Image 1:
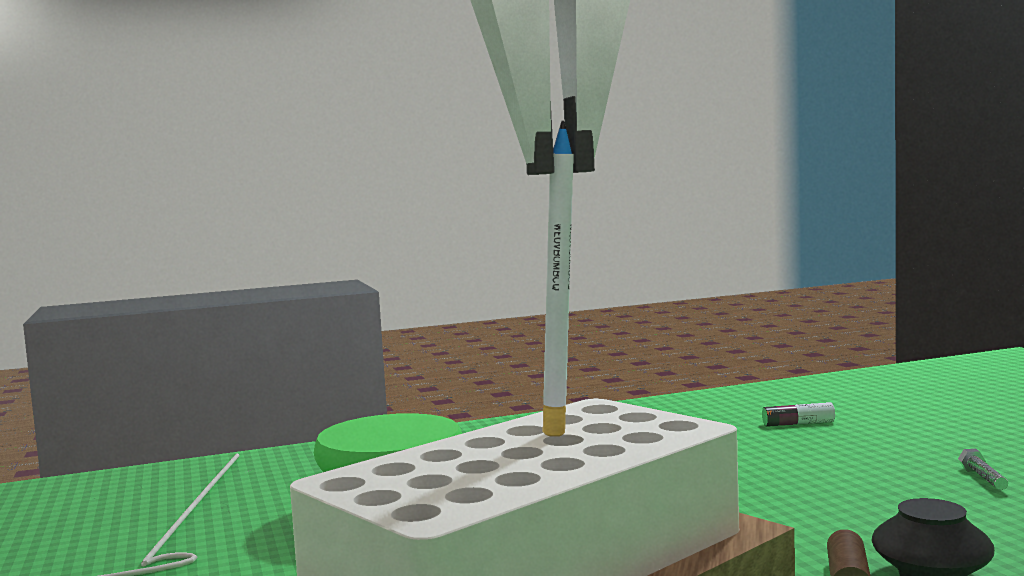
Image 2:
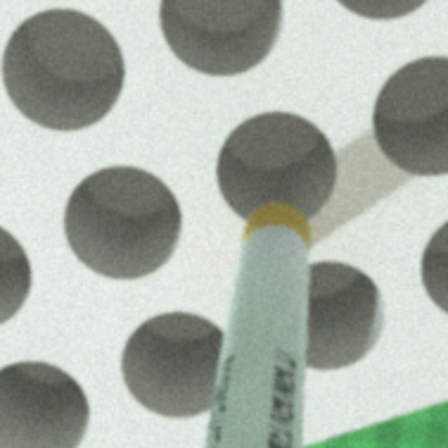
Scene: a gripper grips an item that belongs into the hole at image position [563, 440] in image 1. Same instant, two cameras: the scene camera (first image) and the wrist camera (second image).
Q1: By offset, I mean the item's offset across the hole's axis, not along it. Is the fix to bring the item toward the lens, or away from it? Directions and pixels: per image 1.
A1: Toward the lens, 7.9 mm.
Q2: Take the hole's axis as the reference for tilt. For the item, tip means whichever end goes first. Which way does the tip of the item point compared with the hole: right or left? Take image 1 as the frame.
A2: Left
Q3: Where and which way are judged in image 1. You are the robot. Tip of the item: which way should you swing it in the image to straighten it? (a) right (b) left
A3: a
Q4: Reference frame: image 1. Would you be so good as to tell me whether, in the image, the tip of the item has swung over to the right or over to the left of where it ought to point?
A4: It has swung 4° over to the left.
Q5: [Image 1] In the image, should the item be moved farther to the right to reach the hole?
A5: Yes
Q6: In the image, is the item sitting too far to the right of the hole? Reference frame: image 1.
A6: No
